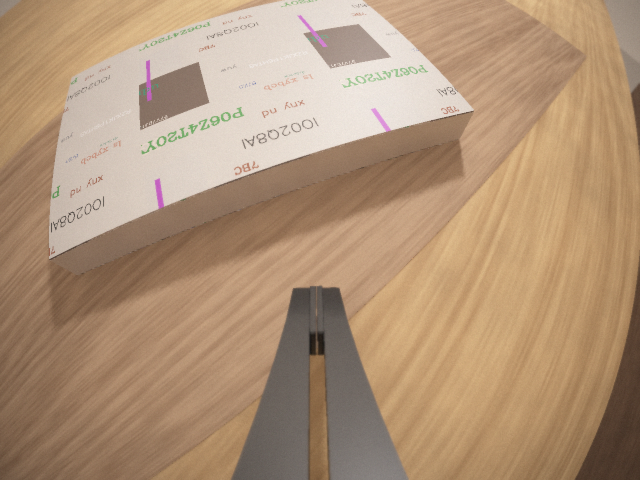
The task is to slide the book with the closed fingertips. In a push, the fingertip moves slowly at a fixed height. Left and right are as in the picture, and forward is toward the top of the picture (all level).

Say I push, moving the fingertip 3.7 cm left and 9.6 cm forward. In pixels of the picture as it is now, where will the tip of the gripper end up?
(241, 96)

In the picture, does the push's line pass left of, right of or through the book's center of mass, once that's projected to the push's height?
Through it

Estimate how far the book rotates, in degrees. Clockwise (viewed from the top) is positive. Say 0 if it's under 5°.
0

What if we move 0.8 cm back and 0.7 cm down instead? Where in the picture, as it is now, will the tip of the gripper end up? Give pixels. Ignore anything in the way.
(316, 325)

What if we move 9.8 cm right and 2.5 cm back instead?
(565, 347)

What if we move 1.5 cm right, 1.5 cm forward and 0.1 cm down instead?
(359, 256)
